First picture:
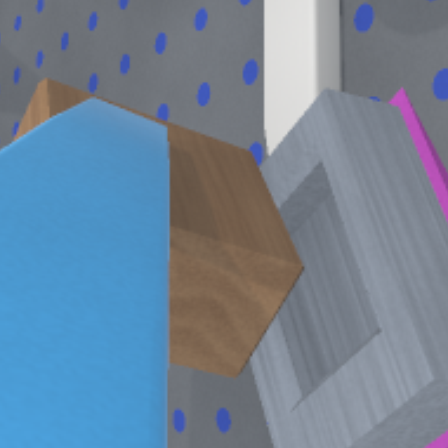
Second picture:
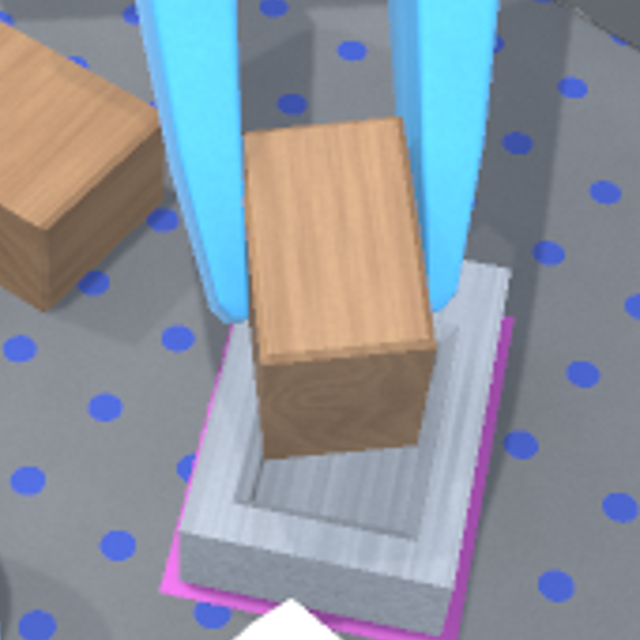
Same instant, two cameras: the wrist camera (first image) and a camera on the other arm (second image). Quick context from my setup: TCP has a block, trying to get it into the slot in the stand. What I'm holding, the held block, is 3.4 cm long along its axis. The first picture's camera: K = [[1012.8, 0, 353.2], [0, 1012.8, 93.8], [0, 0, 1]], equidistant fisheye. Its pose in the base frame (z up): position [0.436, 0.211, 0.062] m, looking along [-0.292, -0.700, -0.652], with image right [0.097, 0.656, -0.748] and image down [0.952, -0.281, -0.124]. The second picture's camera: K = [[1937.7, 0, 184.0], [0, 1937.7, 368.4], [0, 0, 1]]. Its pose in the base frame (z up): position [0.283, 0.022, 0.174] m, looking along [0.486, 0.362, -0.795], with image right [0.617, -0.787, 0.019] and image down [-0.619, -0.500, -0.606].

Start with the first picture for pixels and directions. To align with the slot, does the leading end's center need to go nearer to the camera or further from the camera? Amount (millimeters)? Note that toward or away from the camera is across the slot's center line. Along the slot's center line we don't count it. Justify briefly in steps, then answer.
The first picture: leading end at (248, 260), slot at (300, 276)
The second picture: leading end at (327, 349), slot at (349, 411)
Let g be the gap along the axis, d the offset away from the first picture's camera, and s the offset downward in the first picture
s ≈ -1.3 mm
In the first picture it looks 7.4 mm out along the axis: 0.82 g + 0.58 d = 7.4
In the second picture it looks 7.5 mm out along the axis: 0.51 g - 0.57 d + 0.64 s = 7.5
Solving: g = 11.9 mm, d = -4.0 mm
Answer: Further, 4.0 mm

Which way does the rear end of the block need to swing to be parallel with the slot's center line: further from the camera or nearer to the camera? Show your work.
If it were straight, the block would be seen about 58° from end-on
It's seen about 65° from end-on
Its rear end leans 65 - 58 = 7° further from the camera, so its leading end points nearer to the camera
Answer: Nearer

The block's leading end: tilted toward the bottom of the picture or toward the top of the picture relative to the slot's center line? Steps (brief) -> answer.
Leading end at (248, 260)
10 mm back along its center line: (184, 241)
If it were straight, that would be at (186, 252)
The difference has a component of 10.7 px toward the top of the picture
At about 7.43 px/mm, that's 10.7 / 7.43 = 1.4 mm
Its rear end leans asin(1.4 / 10) = 8° that way, so its leading end points toward the bottom of the picture
Answer: Down

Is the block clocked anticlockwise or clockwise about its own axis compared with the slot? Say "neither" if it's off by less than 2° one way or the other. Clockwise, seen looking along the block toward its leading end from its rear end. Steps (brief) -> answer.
Across its leading end, its midline runs from (221, 308) to (277, 210)
Matched to the slot, that would run from (219, 294) to (281, 224)
So it's rolled about 18° anticlockwise
Answer: Anticlockwise
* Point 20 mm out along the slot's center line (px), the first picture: (183, 261)
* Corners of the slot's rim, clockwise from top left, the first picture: (310, 157), (368, 326), (291, 396), (244, 234)
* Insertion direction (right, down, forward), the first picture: [0.78, 0.20, 0.59]
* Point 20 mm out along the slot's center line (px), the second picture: (360, 329)
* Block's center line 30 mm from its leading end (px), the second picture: (333, 250)
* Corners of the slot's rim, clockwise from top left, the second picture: (297, 305), (442, 333), (404, 524), (250, 492)
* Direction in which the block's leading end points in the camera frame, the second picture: [0.05, 0.36, 0.93]
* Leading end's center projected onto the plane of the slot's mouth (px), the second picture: (322, 396)
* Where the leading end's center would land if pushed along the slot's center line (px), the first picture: (317, 269)

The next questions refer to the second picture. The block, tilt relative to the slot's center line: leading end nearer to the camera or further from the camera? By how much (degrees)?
Further, 10°

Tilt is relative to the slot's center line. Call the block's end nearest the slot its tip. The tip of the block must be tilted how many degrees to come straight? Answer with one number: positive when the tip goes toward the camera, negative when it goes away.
+10°
